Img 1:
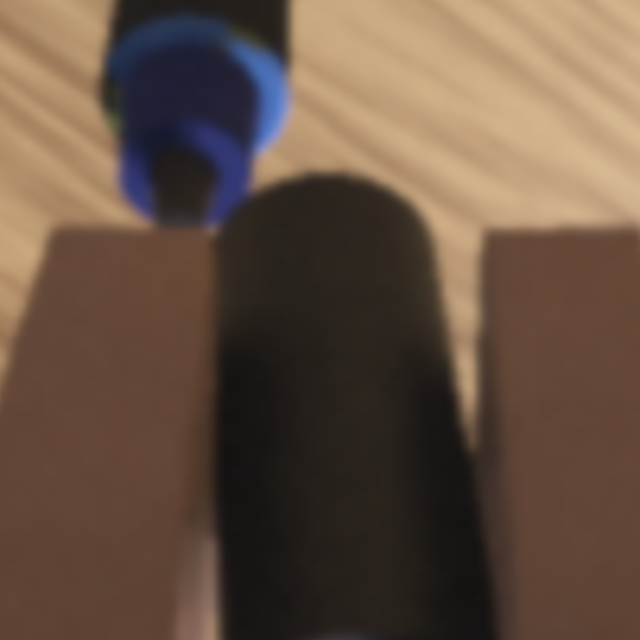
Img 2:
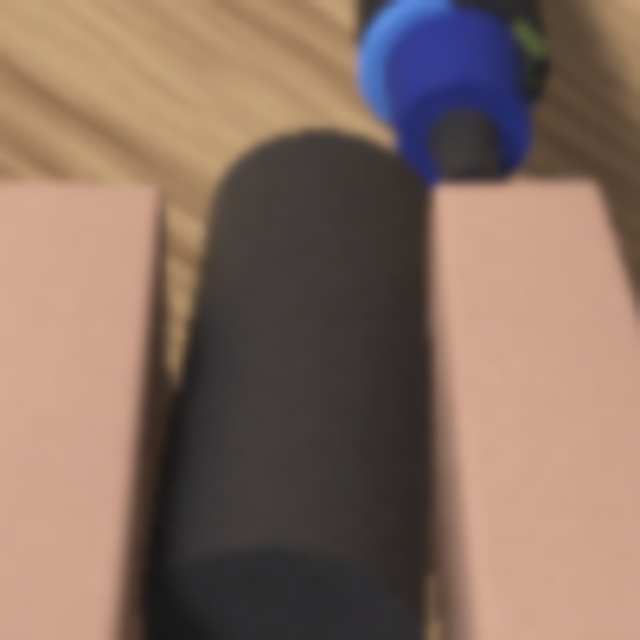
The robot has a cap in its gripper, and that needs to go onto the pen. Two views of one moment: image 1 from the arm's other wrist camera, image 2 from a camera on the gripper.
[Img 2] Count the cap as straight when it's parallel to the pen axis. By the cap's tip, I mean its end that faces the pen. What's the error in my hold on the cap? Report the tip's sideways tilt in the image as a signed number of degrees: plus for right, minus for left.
4°
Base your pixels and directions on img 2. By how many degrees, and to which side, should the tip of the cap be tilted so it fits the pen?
4° to the left
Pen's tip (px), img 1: (178, 230)
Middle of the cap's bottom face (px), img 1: (322, 259)
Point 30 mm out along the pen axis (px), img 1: (140, 582)
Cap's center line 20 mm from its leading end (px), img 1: (344, 489)
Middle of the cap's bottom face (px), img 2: (324, 222)
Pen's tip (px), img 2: (469, 187)
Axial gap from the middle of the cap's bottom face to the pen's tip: 3.3 mm
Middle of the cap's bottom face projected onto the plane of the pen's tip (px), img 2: (323, 193)
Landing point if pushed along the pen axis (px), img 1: (322, 227)
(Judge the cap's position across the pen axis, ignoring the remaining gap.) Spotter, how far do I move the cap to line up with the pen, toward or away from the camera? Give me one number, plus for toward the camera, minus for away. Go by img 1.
-1.0 mm
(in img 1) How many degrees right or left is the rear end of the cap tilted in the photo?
4° right.
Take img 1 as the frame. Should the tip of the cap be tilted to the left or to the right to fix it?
The tip should be tilted to the right.
